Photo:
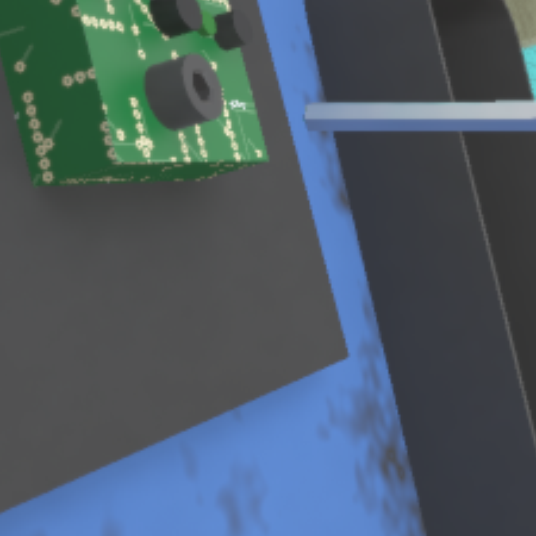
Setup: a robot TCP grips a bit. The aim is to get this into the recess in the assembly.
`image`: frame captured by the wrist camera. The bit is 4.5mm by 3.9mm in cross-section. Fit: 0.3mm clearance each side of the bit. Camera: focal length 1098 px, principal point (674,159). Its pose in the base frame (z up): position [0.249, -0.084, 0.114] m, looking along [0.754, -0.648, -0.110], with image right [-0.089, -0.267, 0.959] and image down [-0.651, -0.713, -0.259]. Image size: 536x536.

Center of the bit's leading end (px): (309,116)
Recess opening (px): (203,86)
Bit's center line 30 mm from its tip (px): (504,116)
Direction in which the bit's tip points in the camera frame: [-1.00, 0.00, 0.10]
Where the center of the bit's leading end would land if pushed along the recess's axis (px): (208,145)
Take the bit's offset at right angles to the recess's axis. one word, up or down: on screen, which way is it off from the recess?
down
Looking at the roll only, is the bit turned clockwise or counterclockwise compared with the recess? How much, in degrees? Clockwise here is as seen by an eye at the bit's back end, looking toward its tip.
Hard to tell from this view: probably between 2 deg clockwise and 35 deg counterclockwise. I'd look again from closer, or from another side.
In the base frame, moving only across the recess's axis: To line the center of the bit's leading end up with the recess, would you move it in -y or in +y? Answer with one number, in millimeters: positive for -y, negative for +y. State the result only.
-5
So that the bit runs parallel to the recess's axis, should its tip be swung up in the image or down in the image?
Down
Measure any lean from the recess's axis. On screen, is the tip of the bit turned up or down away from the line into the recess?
up
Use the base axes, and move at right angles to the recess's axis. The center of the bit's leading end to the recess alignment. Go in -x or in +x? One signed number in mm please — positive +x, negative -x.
9
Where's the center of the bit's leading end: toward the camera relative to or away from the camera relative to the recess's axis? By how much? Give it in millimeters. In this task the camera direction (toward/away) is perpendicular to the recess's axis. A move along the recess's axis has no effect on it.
Toward, 5 mm
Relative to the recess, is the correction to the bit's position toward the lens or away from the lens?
Away from the lens
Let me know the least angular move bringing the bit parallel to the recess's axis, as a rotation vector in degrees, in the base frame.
[-12, 9, 0]
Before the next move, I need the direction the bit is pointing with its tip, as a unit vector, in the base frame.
[0.16, 0.20, -0.97]
